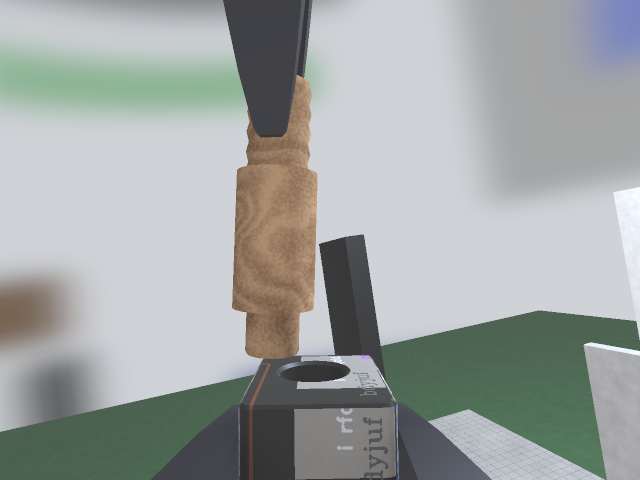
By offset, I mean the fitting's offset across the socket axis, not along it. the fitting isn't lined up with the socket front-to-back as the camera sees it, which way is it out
back, away from the camera

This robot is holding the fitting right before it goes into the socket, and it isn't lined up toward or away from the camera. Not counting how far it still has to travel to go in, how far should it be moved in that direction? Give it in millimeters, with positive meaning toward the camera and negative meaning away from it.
+20 mm

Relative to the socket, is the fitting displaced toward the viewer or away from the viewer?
Away from the viewer

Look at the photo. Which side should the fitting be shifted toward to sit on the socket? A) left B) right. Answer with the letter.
B

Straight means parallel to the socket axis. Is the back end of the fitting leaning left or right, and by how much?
Right, 2°
